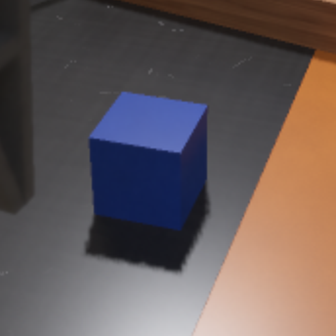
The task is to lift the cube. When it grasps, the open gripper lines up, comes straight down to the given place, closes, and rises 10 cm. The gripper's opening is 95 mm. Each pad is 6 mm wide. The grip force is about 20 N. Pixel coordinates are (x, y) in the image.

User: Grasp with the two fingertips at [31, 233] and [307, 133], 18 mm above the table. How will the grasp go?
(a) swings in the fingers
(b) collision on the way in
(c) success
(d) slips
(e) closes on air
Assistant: d
